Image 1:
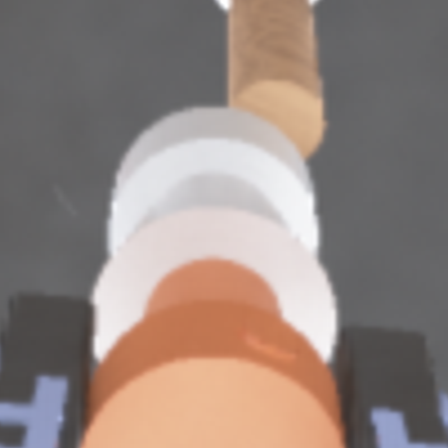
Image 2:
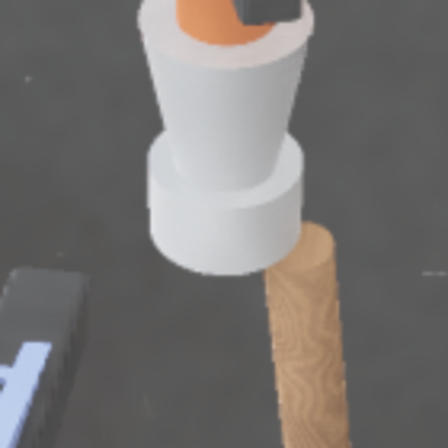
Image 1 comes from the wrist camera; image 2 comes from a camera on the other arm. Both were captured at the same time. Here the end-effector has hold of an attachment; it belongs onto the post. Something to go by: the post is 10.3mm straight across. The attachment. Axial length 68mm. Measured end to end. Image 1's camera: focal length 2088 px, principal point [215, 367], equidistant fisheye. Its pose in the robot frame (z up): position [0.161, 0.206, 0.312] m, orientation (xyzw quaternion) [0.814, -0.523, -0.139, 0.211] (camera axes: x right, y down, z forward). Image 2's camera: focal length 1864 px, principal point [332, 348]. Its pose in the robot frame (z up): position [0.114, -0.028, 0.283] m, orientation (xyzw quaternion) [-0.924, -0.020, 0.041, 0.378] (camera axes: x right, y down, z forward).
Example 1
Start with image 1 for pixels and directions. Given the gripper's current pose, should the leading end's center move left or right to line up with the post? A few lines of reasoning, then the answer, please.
Leading end at [213, 200], post at [275, 124]
Gap along the axis ≈ 1.2 mm
Pushed straight on, it lands at [213, 195]
Its miss has a component of 63.3 px left
Scale that way ≈ 9.3 px/mm
Offset = 63.3 / 9.3 = 6.8 mm
Answer: Right

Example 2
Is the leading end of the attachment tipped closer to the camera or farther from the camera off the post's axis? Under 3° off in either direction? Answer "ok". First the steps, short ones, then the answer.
If it were straight, the attachment would be seen about 25° from end-on
It's seen about 19° from end-on
Its rear end leans 25 - 19 = 6° closer to the camera, so its leading end points farther from the camera
Answer: Farther

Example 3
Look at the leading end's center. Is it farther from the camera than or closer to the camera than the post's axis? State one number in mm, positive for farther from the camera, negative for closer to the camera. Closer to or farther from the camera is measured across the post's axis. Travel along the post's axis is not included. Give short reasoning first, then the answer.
Image 1: leading end at [213, 200], post at [275, 124]
Image 2: leading end at [225, 227], post at [297, 246]
Let g be the gap along the axis, d the offset away from image 1's camera, and s the offset to the right in image 1
s ≈ -6.8 mm
In image 1 it looks 7.8 mm out along the axis: 0.39 g + 0.92 d + 0.04 s = 7.8
In image 2 it looks 3.6 mm out along the axis: 0.74 g - 0.2 d - 0.64 s = 3.6
Solving: g = 1.2 mm, d = 8.3 mm
Answer: 8.3
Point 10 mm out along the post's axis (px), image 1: [277, 162]
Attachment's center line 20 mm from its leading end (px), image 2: [225, 113]
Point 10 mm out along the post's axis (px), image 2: [292, 192]
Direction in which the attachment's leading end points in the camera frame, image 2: [-0.04, 0.72, 0.69]
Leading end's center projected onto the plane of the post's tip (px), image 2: [226, 233]

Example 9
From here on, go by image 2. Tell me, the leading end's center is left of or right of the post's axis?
Left
